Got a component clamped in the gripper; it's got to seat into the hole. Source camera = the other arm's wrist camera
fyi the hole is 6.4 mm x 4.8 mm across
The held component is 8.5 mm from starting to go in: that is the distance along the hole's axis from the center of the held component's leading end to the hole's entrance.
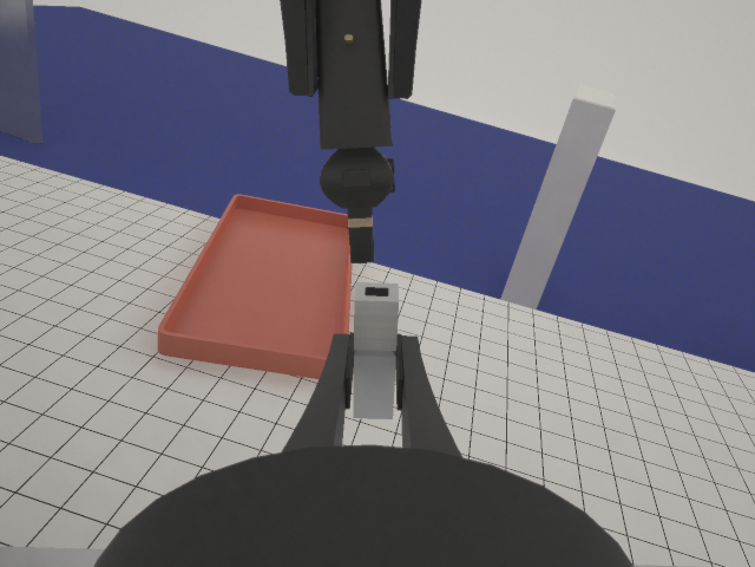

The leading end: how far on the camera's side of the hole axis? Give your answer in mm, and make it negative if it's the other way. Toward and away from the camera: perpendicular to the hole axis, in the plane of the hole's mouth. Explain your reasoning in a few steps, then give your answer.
Leading end at (362, 261), hole at (376, 291)
Gap along the axis ≈ 8.5 mm
Pushed straight in, it lands at (362, 289)
Its miss has a component of 1.6 px further from the camera
Scale that way ≈ 1.83 px/mm
Offset = 1.6 / 1.83 = 0.9 mm
Answer: -0.9
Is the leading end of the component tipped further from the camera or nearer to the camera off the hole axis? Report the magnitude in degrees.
13° nearer
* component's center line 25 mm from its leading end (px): (357, 163)
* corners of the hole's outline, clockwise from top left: (365, 287), (388, 287), (388, 296), (364, 295)
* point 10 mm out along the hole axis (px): (377, 257)
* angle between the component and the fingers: 14°
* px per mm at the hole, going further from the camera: 1.8
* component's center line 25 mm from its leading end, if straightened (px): (364, 167)
